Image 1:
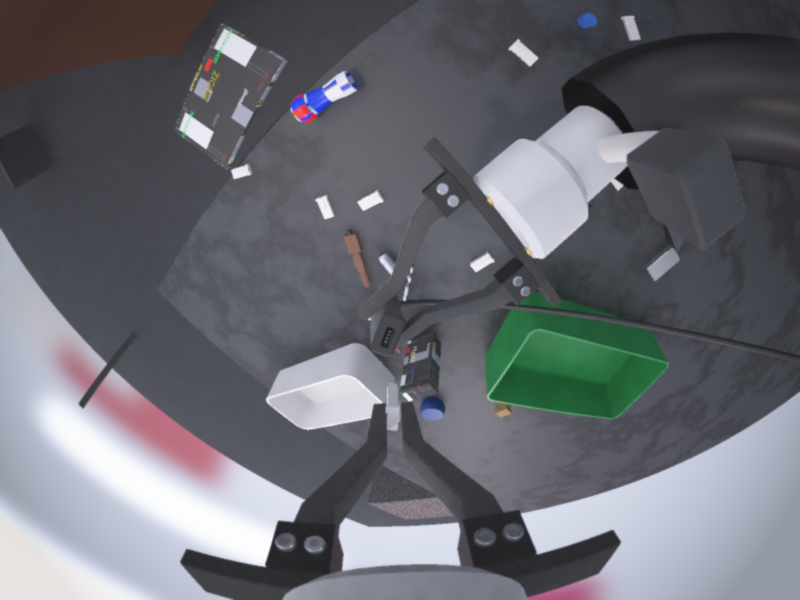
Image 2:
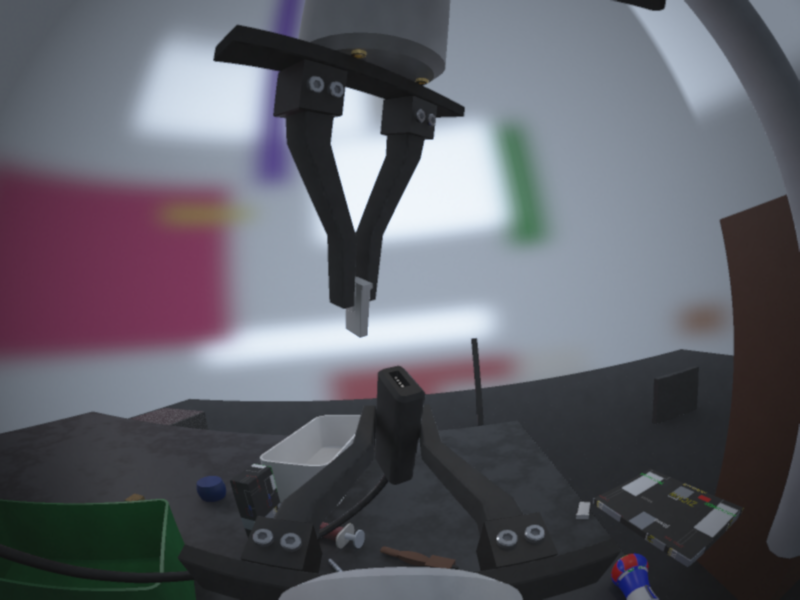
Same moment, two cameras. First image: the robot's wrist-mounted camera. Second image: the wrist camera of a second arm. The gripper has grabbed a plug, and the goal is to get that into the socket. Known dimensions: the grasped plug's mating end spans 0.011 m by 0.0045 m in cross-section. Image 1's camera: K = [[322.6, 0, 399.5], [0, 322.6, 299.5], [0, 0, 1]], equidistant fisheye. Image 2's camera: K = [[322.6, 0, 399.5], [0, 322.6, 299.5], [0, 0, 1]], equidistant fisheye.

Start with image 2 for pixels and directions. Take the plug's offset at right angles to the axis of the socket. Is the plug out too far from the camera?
Yes
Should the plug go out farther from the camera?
No
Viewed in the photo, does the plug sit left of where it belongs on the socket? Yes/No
Yes
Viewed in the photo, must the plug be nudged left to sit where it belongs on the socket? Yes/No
No
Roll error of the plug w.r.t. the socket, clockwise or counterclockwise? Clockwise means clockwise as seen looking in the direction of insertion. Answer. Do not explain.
Counterclockwise
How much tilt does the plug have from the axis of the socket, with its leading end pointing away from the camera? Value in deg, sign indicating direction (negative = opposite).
-2
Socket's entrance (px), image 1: [387, 337]
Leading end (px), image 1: [391, 392]
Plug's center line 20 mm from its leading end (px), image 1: [392, 414]
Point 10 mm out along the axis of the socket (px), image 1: [388, 345]
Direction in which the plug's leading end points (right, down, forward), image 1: [-0.04, -0.24, 0.97]
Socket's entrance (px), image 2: [399, 378]
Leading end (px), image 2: [356, 332]
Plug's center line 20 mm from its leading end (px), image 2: [358, 288]
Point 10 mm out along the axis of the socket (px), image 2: [400, 358]
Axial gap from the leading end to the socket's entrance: 11 mm
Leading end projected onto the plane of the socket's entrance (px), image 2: [356, 354]
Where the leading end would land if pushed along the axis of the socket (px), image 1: [390, 381]
